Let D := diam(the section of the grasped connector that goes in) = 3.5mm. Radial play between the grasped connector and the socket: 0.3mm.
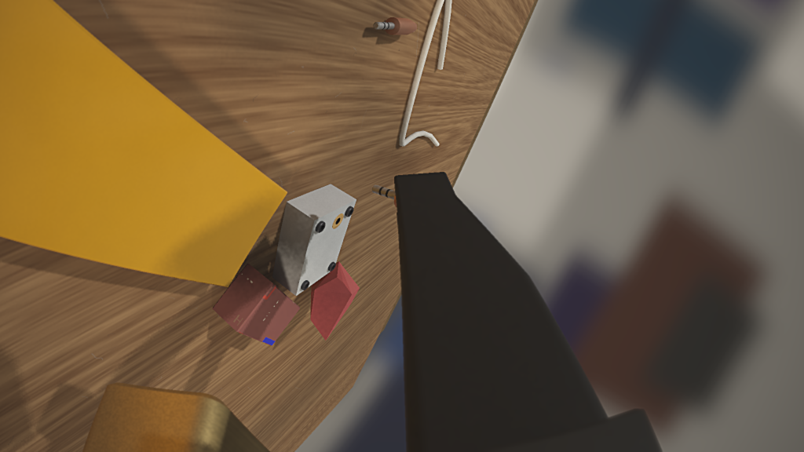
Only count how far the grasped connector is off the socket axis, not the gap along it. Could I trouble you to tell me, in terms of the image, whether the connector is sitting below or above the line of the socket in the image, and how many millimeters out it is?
Above, 21.8 mm
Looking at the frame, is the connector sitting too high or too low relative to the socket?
Too high
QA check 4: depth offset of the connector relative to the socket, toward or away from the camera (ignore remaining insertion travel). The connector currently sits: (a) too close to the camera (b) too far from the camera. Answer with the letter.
a
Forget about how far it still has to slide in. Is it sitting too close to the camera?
Yes
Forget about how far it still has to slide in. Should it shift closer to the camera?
No
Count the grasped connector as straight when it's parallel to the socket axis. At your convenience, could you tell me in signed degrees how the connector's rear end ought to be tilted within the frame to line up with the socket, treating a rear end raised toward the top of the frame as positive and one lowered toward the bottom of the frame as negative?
-9°
